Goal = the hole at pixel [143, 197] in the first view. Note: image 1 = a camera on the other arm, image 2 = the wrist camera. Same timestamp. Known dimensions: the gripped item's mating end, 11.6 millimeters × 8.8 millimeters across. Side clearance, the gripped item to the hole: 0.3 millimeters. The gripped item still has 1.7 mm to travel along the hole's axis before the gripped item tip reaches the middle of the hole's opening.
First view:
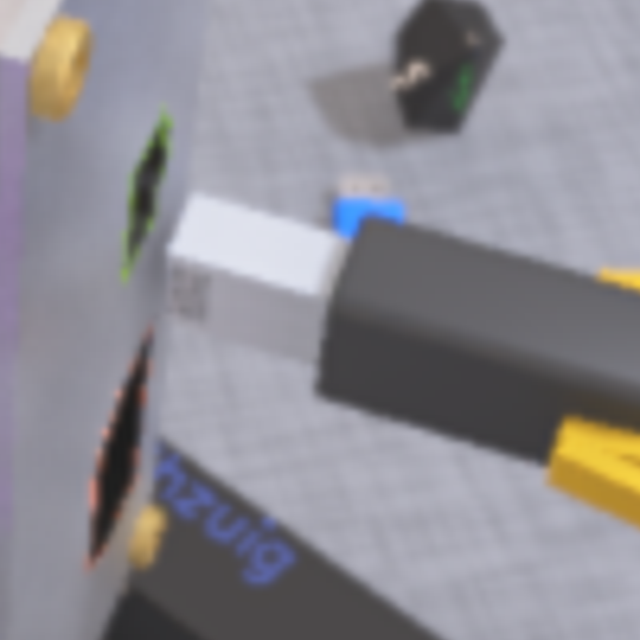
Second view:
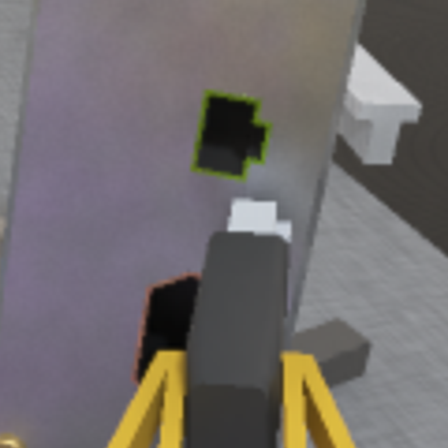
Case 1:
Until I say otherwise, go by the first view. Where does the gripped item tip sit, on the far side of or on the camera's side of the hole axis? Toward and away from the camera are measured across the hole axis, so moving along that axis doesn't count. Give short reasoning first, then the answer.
The first view: tip at [177, 258], hole at [143, 197]
The second view: tip at [254, 234], hole at [225, 135]
Let g be the gap along the axis, d the offset away from the first view's camera, and s the offset downward in the first view
s ≈ 4.2 mm
In the first view it looks 4.5 mm out along the axis: 0.98 g + 0.18 d = 4.5
In the second view it looks 7.4 mm across the axis (right is positive): 0.68 d - 0.73 s = 7.4
Solving: g = 1.8 mm, d = 15.4 mm
Answer: far side

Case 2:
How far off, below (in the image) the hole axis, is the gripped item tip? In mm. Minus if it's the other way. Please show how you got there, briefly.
Tip at [177, 258], hole at [143, 197]
Gap along the axis ≈ 1.7 mm
Pushed straight in, it lands at [158, 252]
Its miss has a component of 49.1 px down in the image
Scale that way ≈ 11.58 px/mm
Offset = 49.1 / 11.58 = 4.2 mm
Answer: 4.2

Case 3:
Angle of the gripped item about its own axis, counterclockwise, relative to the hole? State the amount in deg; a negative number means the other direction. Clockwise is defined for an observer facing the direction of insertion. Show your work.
Across its tip, its midline runs from [161, 297] to [193, 219]
Matched to the hole, that would run from [161, 292] to [192, 224]
So it's rolled about 9° counterclockwise
Answer: 9
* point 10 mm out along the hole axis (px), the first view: [257, 230]
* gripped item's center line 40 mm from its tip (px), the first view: [615, 387]
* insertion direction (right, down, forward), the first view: [-0.93, -0.30, 0.22]
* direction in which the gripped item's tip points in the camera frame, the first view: [-0.93, -0.30, 0.22]
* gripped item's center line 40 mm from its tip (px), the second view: [233, 390]
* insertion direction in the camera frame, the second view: [0.09, -0.32, 0.94]
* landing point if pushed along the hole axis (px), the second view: [255, 228]

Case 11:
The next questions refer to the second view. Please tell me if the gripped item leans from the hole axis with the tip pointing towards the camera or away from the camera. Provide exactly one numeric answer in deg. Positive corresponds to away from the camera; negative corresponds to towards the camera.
0
